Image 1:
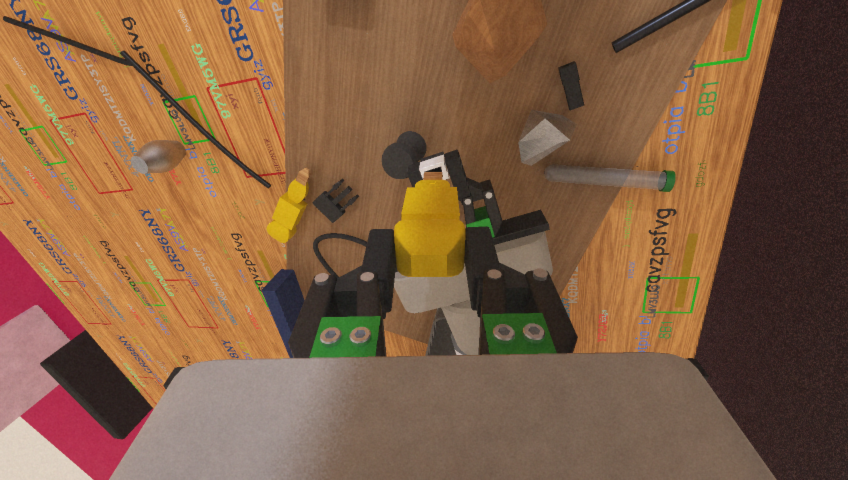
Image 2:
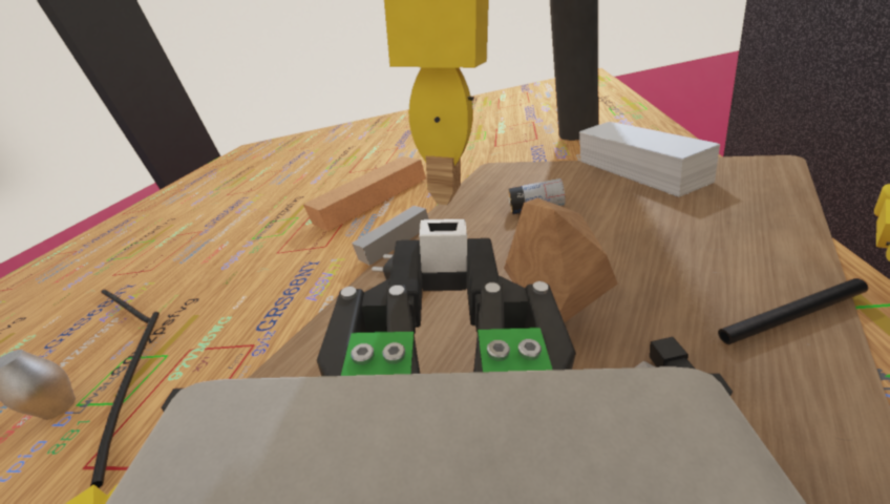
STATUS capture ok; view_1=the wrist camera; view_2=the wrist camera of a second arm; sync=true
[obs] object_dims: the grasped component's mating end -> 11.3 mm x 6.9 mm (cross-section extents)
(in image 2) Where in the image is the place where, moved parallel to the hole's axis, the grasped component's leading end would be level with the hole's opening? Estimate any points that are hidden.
(443, 223)
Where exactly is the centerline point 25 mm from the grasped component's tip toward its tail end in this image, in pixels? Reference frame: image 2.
(441, 132)
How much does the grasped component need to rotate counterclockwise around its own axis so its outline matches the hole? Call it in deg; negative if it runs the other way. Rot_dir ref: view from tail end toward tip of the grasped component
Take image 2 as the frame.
+18
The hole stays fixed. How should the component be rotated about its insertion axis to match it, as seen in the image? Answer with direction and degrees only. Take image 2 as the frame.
counterclockwise 18 degrees
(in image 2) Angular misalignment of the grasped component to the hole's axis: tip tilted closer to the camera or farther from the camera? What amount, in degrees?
0°
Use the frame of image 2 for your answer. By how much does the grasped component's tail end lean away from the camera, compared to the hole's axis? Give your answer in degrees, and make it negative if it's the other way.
0
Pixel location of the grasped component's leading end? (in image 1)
(433, 174)
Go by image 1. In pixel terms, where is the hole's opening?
(434, 174)
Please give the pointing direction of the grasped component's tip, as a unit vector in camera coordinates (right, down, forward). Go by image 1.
[0.04, -0.48, 0.88]
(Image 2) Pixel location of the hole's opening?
(442, 226)
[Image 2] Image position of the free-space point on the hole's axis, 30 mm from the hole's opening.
(440, 144)
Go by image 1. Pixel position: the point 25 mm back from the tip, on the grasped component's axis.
(432, 188)
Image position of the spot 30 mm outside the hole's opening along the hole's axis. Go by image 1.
(433, 190)
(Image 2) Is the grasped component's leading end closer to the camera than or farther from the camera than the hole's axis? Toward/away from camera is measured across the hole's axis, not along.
Farther
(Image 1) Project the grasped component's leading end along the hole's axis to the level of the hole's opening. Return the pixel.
(433, 170)
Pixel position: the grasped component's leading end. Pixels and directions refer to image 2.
(443, 203)
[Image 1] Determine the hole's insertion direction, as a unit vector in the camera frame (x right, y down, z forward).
[0.04, -0.48, 0.88]
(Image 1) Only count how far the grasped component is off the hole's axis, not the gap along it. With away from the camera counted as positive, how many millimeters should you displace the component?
2.5 mm
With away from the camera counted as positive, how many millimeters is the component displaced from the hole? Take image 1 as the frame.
-2.5 mm
